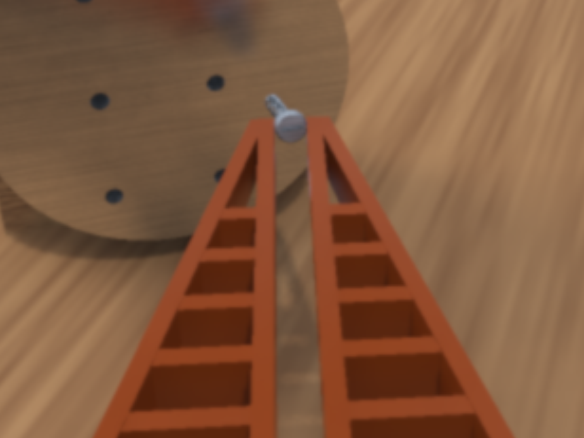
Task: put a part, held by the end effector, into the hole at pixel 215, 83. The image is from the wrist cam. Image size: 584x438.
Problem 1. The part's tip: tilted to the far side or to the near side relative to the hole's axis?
far side
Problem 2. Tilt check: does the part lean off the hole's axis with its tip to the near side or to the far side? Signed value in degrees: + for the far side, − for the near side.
15
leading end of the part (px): (272, 101)
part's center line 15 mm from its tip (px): (288, 123)
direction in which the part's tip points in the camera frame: [-0.26, -0.26, 0.93]
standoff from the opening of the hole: 11 mm
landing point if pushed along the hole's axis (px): (257, 74)
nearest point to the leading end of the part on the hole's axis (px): (228, 111)
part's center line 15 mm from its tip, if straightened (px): (293, 142)
